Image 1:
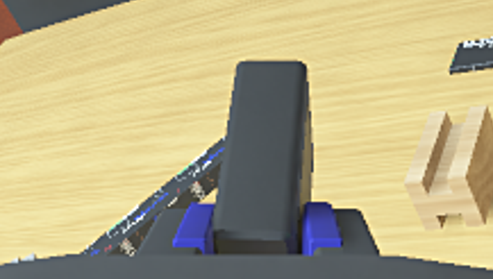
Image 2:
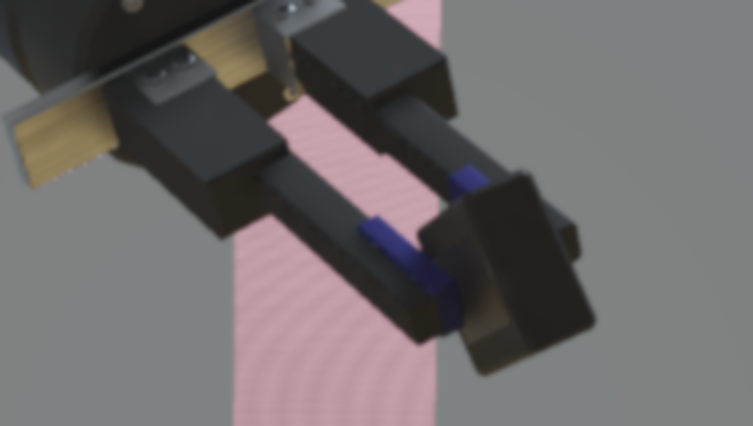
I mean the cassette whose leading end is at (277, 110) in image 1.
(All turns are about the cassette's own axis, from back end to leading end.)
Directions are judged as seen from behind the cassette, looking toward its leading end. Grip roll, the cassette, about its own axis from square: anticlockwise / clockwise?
Anticlockwise
